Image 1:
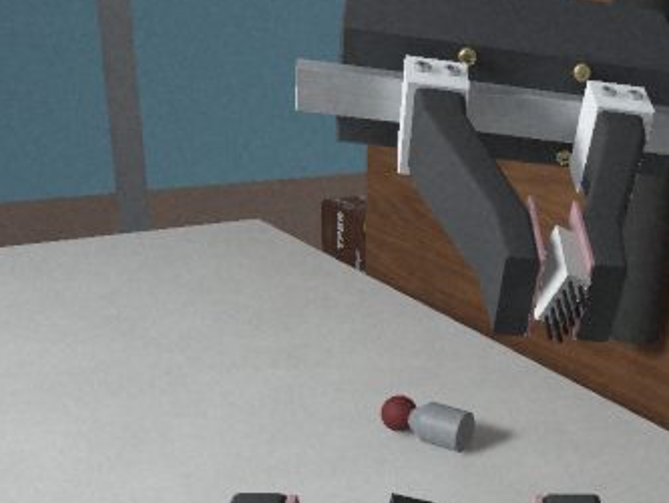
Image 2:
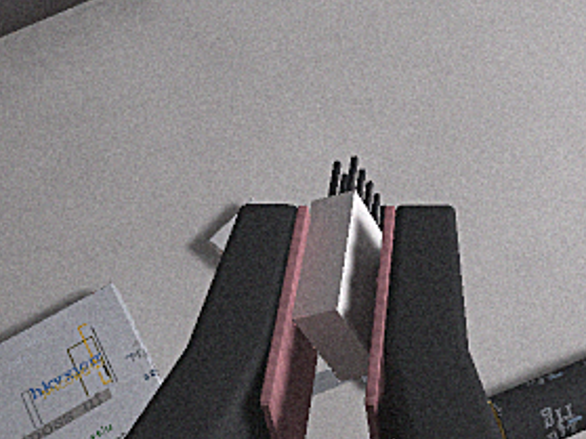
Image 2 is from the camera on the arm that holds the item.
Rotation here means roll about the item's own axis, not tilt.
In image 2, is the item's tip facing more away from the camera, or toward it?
Away
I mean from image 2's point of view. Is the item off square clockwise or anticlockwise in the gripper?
Anticlockwise
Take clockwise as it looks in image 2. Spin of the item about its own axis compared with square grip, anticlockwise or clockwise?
Anticlockwise
